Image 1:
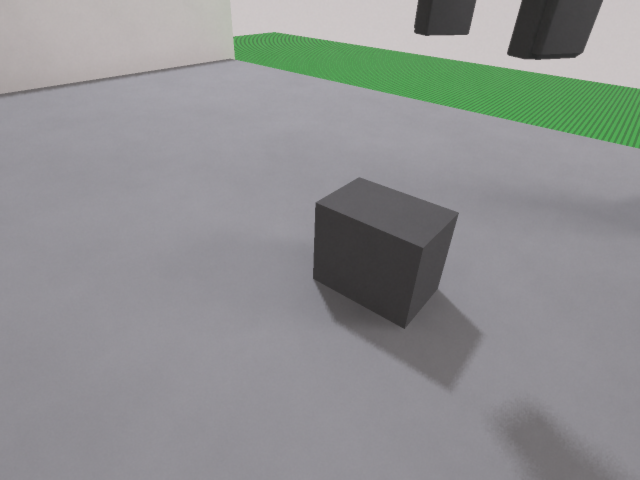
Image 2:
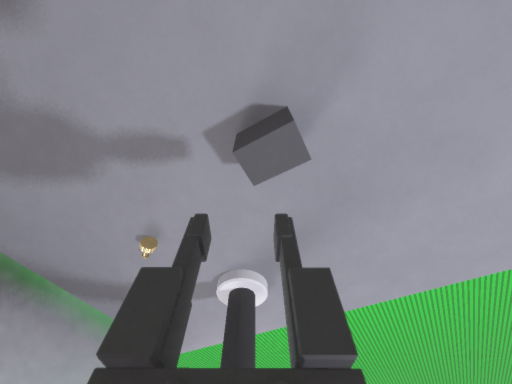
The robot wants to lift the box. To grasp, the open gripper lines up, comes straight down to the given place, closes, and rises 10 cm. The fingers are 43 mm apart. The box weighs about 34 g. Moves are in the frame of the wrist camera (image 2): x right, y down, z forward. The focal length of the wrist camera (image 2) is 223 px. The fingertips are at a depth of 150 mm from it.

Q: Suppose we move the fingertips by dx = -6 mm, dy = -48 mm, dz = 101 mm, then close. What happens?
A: A finger hits the box on the way in.

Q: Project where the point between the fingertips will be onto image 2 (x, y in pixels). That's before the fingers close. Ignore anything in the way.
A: [242, 170]

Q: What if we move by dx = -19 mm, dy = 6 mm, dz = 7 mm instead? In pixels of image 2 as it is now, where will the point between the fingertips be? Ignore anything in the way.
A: [215, 233]

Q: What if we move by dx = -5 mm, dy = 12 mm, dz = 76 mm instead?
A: [241, 227]

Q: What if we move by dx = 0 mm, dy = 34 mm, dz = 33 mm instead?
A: [244, 261]

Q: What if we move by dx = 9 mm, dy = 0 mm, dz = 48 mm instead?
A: [255, 218]
